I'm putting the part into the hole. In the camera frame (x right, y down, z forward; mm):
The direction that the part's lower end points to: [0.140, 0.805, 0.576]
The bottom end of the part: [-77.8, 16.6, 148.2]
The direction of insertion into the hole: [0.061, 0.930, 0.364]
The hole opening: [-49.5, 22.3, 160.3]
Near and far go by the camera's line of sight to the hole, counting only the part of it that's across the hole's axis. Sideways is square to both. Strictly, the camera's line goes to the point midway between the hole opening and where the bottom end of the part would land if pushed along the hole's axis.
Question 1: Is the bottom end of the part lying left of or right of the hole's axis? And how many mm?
Left, 28.9 mm
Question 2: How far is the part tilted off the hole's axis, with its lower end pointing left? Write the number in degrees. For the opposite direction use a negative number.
-10.5
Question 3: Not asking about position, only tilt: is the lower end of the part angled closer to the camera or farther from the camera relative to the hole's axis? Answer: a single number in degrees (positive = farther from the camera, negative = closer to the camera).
10.6
